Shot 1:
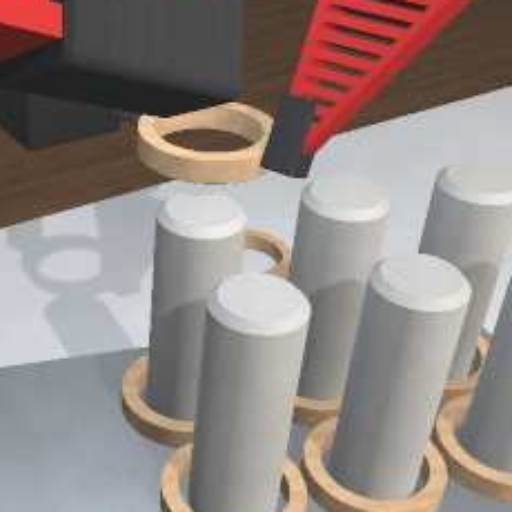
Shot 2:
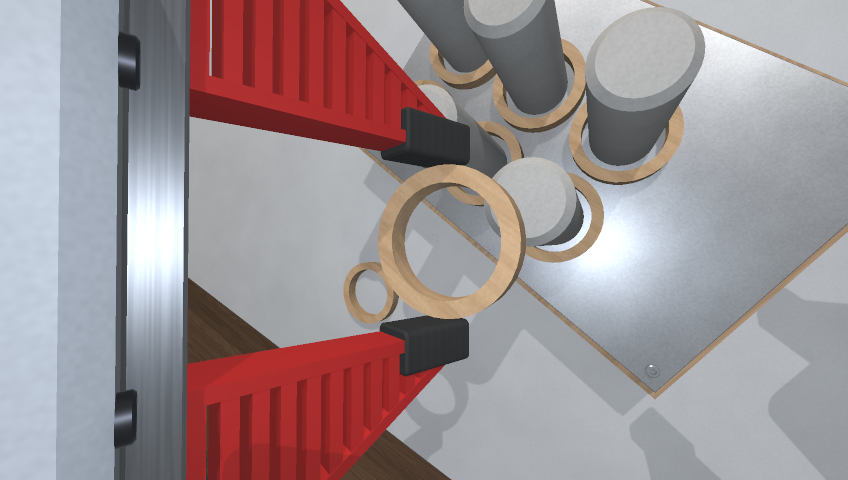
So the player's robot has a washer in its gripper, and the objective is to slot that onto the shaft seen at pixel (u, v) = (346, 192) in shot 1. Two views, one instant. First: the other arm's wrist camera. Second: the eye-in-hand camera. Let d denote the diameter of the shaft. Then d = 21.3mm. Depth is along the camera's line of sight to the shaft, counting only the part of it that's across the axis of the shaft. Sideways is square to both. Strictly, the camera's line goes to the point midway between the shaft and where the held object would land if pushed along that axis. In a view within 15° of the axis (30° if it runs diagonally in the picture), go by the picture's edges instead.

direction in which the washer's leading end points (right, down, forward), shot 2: [0.45, 0.01, 0.90]
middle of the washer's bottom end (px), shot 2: (452, 241)
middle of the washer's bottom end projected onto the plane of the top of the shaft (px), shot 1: (205, 170)
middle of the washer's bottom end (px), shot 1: (206, 151)
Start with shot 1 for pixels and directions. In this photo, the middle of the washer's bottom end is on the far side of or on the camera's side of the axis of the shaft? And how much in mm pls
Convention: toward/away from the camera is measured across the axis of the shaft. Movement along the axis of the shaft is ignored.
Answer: 2.9 mm to the far side
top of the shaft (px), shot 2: (417, 121)
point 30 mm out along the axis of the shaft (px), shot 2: (345, 72)
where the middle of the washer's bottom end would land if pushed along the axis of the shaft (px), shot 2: (460, 241)
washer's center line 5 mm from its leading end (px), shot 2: (444, 241)
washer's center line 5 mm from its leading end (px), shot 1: (208, 132)
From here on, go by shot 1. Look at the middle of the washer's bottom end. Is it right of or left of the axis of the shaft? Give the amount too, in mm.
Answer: 34.7 mm left
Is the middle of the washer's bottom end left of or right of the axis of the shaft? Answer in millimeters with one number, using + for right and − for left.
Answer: -34.7
